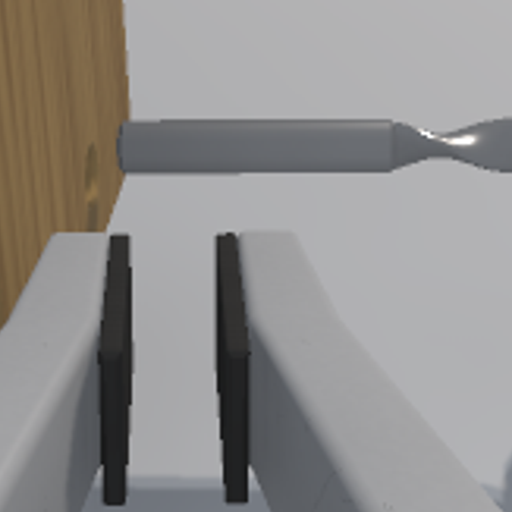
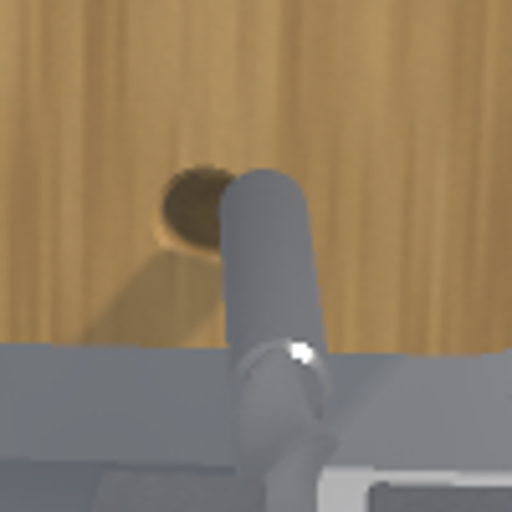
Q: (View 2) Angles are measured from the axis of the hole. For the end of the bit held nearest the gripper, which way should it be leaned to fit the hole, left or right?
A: left
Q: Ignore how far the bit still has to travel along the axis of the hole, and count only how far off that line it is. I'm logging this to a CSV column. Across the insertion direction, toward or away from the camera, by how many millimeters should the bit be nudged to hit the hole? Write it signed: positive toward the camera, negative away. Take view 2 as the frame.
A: -2.1
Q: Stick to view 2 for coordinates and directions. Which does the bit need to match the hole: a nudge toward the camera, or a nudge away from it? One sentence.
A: It needs a nudge away from the camera.
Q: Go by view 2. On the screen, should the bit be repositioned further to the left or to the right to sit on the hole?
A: It should be repositioned further to the left.
